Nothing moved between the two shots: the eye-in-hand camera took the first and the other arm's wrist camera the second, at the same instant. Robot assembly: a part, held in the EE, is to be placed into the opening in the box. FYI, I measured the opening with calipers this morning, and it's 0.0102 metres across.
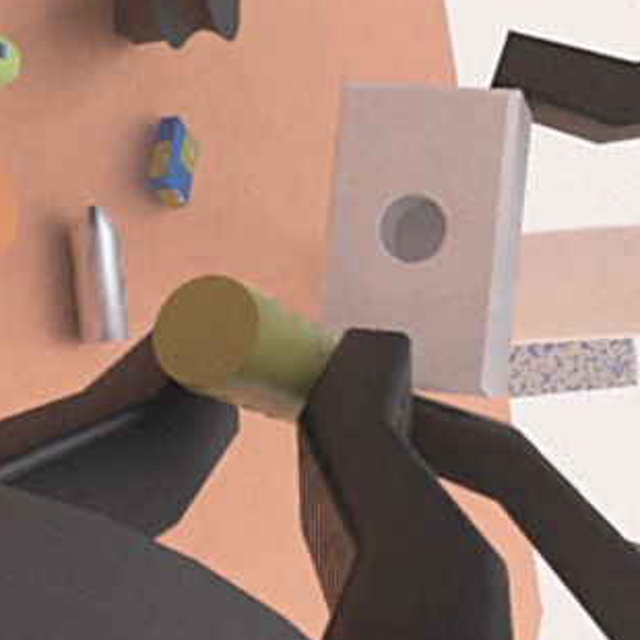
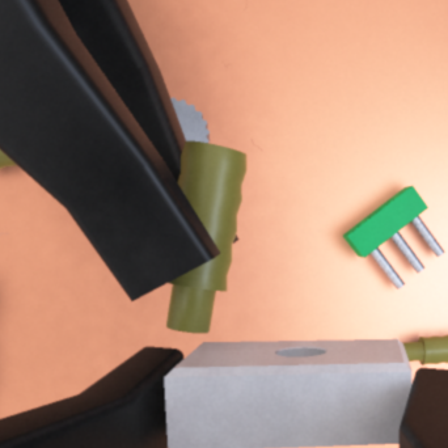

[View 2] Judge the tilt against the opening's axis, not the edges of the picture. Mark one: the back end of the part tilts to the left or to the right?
right
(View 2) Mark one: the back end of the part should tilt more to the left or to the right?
left
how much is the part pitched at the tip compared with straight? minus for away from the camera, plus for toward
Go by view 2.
+3°
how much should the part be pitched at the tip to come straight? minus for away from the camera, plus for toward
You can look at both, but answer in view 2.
-3°
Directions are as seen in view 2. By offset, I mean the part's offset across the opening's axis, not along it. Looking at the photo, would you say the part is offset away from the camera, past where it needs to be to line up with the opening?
Yes
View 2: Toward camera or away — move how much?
12 mm toward the camera.
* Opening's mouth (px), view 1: (411, 228)
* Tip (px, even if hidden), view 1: (335, 389)
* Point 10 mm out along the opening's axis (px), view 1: (394, 218)
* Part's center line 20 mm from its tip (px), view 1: (277, 362)
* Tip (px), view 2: (187, 329)
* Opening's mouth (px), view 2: (301, 351)
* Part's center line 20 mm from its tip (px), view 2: (202, 238)
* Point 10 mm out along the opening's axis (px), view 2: (300, 304)
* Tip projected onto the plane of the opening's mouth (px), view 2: (188, 346)
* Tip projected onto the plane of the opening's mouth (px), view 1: (342, 389)
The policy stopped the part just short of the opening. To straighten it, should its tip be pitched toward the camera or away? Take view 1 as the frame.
Its tip should be pitched away from the camera.
